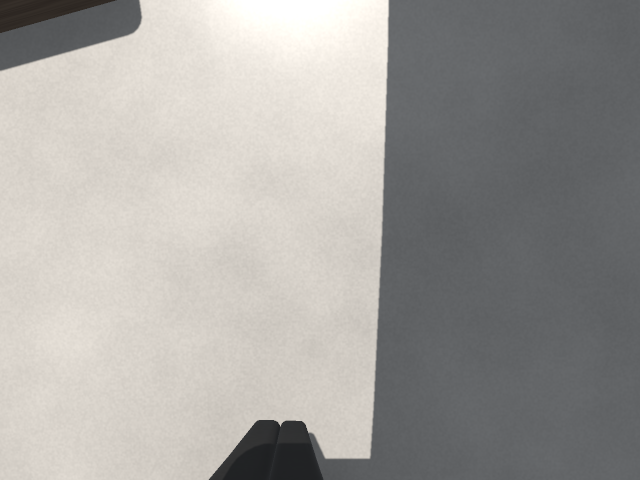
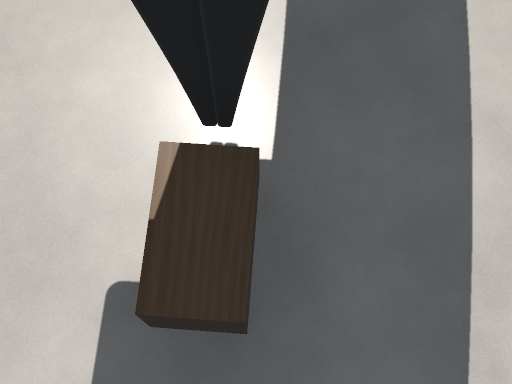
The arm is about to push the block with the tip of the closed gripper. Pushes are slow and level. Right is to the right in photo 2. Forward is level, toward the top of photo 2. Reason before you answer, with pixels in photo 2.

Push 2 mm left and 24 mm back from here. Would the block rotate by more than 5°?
Center of mass: (203, 238)
Path: (218, 115) to (212, 174)
Looking along the push, its line passes 1 mm left of the center of mass.
That leaves almost no lever to turn it.
Answer: No
